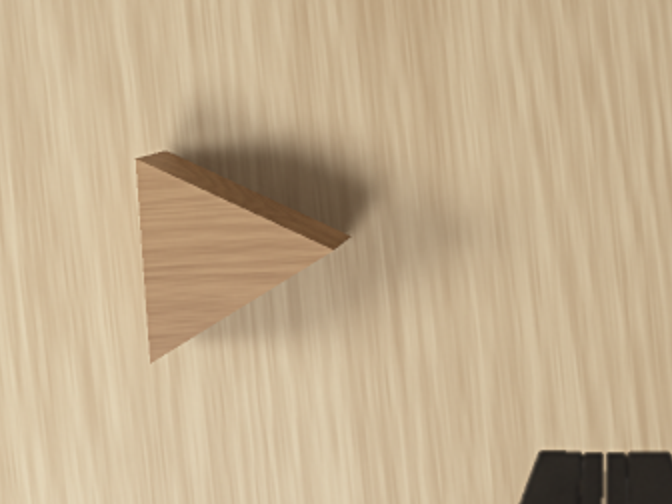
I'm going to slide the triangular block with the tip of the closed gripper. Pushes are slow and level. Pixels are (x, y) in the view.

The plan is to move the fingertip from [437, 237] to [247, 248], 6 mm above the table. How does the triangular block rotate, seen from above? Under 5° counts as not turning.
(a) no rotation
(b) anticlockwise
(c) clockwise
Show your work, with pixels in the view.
In the view, it goes mostly left.
The center of mass is at [219, 250]. Projected to the push's height, it's at [223, 248].
The push's line passes through the center of mass.
Pushing left, through the center of mass, slides it with almost no turn.
Answer: a
